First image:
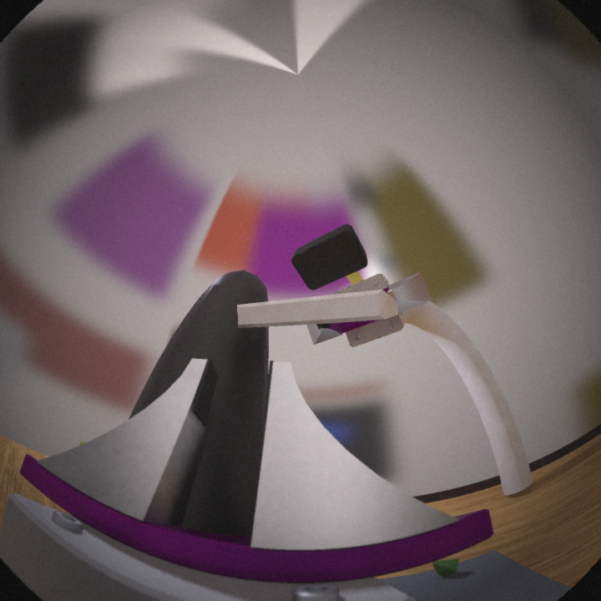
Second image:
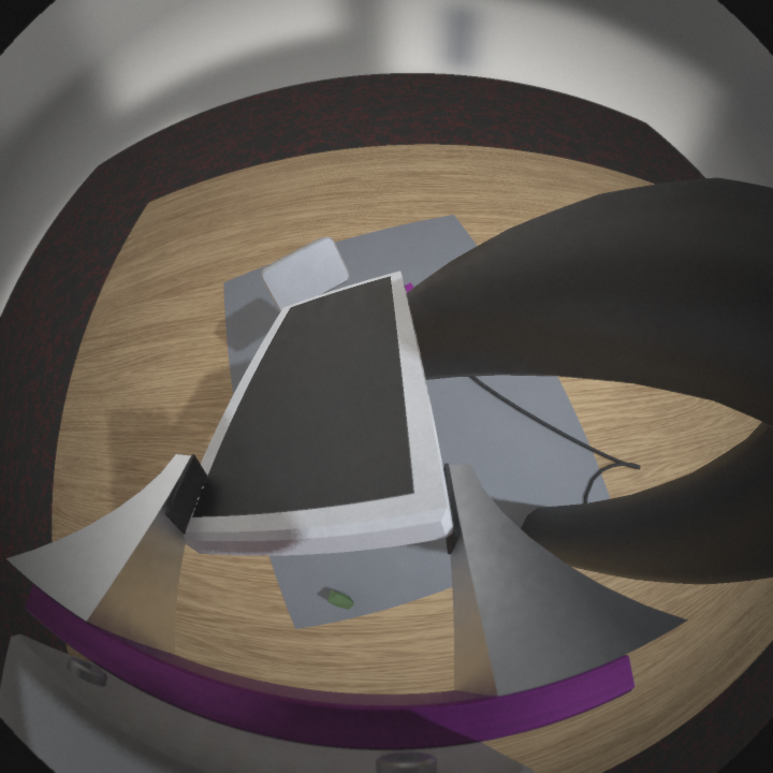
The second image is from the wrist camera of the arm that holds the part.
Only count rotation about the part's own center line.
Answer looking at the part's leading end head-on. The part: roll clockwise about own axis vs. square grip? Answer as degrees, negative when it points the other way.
16
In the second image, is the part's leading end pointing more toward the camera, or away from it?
Away
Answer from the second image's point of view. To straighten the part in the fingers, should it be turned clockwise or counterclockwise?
Clockwise
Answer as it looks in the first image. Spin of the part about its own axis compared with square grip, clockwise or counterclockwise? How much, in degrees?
16 degrees clockwise
